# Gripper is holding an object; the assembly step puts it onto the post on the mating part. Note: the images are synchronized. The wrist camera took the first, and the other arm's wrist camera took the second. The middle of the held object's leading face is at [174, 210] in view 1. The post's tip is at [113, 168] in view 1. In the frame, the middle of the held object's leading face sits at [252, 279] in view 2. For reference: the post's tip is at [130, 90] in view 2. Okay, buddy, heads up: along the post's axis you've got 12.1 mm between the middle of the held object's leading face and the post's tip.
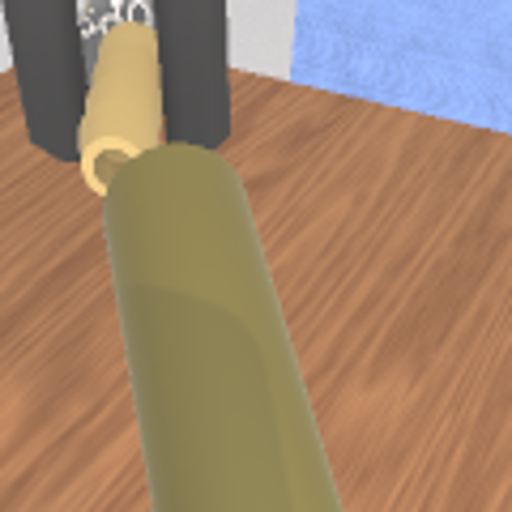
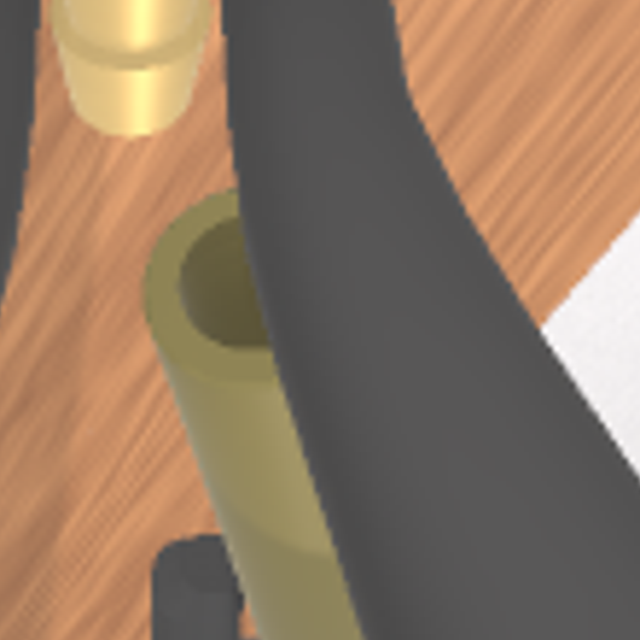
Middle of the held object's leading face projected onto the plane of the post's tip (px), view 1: [182, 141]

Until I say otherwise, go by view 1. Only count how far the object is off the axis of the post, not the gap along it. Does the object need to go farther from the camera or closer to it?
Farther from the camera, by 4 mm.
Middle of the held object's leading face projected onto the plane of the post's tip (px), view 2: [265, 128]
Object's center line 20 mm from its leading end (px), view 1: [212, 368]
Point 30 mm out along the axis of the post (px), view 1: [76, 365]

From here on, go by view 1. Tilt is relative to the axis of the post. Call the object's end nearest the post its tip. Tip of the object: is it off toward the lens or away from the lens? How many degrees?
Toward the lens, 2°

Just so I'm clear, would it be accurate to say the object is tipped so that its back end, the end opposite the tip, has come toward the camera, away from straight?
No

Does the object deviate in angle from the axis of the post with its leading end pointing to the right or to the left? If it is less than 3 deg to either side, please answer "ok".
Left

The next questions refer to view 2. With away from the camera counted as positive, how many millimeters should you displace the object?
2 mm

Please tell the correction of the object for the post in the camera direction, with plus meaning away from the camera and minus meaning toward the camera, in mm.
+2 mm
